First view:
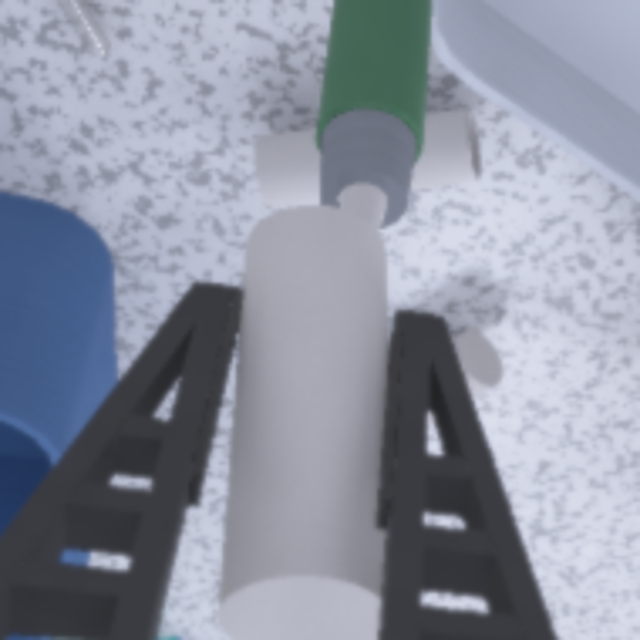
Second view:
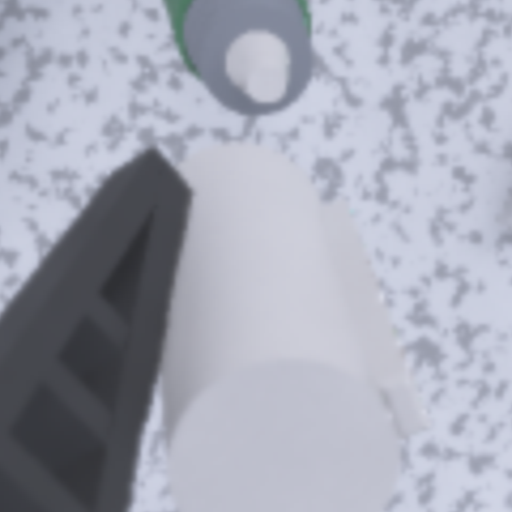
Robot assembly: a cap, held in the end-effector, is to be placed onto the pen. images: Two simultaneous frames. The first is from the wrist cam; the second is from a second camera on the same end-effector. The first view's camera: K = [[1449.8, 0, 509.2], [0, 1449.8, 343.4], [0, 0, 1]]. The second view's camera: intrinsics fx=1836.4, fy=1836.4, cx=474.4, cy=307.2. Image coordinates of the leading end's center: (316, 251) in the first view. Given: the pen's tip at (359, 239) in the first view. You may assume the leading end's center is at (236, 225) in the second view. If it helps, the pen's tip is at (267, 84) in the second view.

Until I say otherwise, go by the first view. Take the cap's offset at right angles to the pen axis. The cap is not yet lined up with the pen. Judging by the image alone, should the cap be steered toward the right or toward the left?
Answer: Toward the right

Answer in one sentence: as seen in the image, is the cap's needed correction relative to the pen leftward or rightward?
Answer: Its needed correction is rightward.

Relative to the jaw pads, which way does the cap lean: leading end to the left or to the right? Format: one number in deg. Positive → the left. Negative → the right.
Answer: 5

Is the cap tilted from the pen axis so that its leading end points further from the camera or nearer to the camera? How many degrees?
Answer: further, 1 degree

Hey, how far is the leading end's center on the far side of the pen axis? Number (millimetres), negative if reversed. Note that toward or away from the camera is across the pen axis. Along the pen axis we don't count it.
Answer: -9
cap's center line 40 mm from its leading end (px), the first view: (305, 557)
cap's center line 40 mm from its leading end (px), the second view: (276, 421)
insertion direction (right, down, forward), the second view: [-0.23, -0.43, 0.87]
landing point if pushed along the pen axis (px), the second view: (222, 180)
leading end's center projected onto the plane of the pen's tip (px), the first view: (324, 182)

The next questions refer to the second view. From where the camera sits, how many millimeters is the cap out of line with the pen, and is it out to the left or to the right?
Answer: 7 mm, to the left

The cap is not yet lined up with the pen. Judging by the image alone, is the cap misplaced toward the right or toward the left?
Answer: Toward the left
